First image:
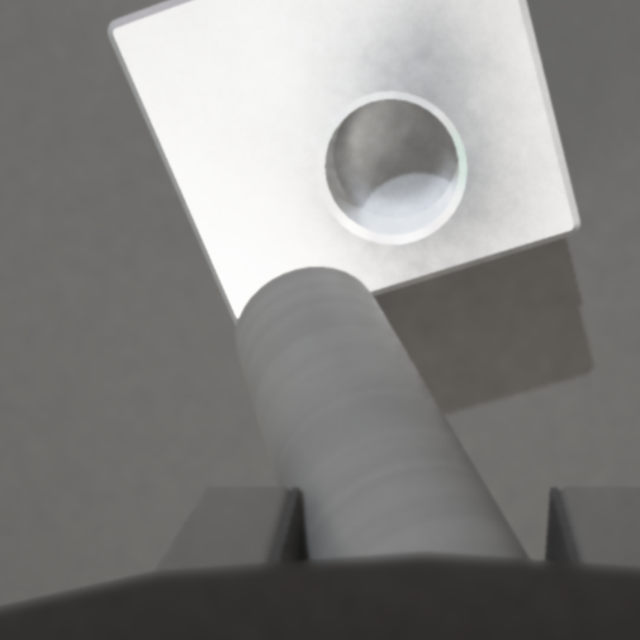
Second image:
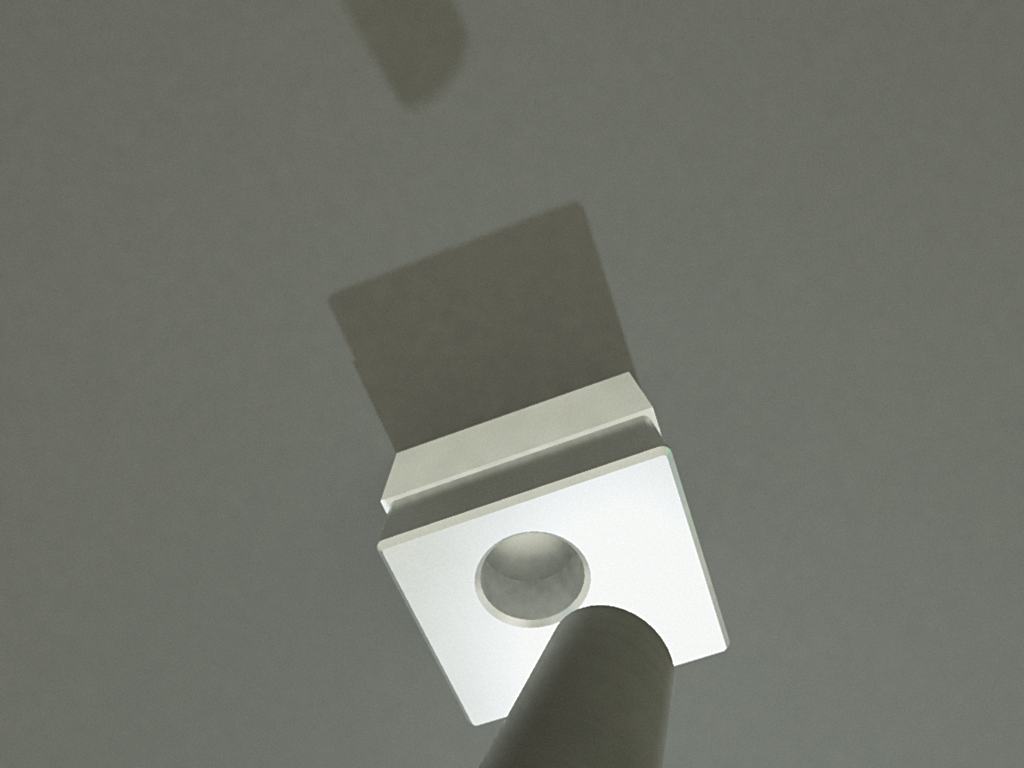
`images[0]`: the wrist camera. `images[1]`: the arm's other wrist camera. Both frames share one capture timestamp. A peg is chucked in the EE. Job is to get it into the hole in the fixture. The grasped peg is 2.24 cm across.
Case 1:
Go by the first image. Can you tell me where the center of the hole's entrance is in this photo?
[391, 170]

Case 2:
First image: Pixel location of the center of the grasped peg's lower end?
[308, 330]

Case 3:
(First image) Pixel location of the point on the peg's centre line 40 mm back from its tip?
[392, 519]

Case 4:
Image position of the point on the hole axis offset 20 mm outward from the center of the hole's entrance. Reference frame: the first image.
[387, 189]

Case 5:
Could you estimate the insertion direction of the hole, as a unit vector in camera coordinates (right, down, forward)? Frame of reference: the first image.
[0.00, -0.38, 0.92]

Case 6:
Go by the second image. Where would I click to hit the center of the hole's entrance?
[532, 581]

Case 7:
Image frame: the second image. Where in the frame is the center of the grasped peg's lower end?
[609, 665]

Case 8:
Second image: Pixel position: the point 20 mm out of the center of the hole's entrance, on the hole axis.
[538, 638]

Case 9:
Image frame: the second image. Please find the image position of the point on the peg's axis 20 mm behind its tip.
[584, 741]

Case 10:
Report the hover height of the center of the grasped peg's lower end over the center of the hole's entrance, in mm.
45.5 mm

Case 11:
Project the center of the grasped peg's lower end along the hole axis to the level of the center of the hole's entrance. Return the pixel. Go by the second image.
[576, 522]

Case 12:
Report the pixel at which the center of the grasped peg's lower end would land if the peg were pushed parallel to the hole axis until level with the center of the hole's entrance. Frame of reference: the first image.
[339, 252]

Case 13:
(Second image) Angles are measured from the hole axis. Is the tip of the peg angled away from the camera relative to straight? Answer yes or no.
yes

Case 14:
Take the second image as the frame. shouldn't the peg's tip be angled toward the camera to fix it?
yes

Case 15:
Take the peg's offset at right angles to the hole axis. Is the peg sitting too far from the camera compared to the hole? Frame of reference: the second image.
No

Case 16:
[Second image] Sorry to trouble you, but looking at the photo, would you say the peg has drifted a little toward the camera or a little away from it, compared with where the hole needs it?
toward

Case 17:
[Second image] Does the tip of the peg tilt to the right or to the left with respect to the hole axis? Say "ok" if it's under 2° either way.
right
